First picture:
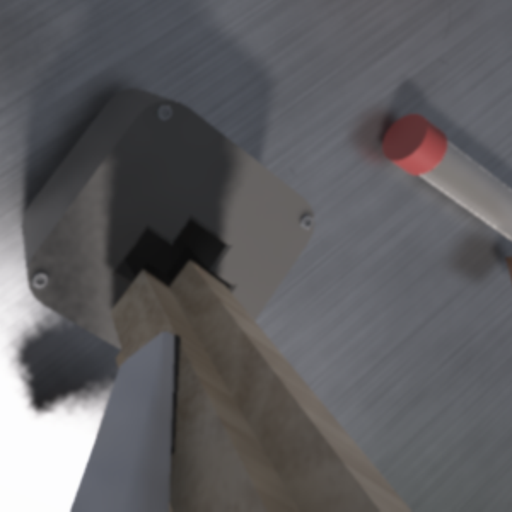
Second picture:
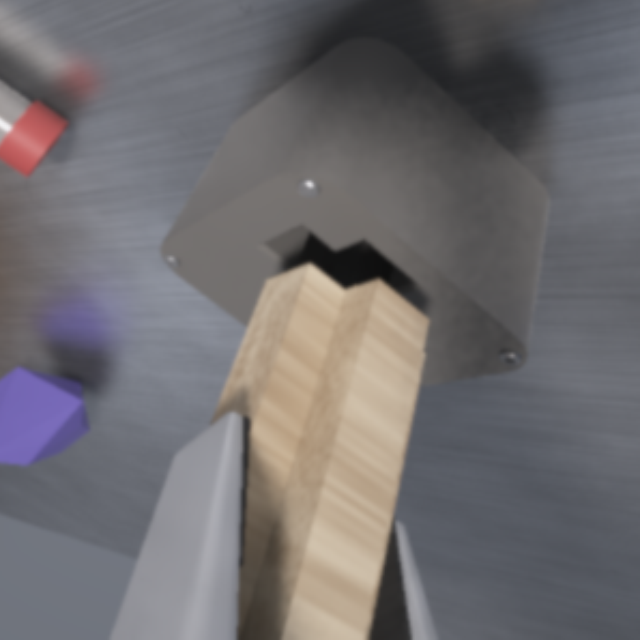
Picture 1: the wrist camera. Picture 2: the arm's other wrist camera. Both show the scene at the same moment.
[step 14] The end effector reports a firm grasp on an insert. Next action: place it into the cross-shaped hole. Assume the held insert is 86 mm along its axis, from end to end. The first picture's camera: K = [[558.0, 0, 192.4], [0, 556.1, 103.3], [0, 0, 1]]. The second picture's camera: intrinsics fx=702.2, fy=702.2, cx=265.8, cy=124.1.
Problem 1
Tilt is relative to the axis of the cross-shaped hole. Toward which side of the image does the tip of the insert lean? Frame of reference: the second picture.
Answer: Left
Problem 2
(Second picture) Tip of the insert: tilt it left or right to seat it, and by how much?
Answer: Right by 2°
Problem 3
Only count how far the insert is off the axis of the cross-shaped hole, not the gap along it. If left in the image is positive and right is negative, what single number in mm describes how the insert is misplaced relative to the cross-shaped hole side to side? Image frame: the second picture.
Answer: -3.9 mm
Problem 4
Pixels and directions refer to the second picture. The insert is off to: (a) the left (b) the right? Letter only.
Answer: b
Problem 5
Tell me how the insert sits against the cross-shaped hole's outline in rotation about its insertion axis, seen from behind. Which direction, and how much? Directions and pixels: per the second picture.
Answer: Clockwise, 2 degrees
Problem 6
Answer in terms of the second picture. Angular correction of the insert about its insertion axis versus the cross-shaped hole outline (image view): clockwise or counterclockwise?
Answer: counterclockwise
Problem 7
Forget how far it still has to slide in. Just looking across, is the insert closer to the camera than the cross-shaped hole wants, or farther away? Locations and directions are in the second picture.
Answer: closer
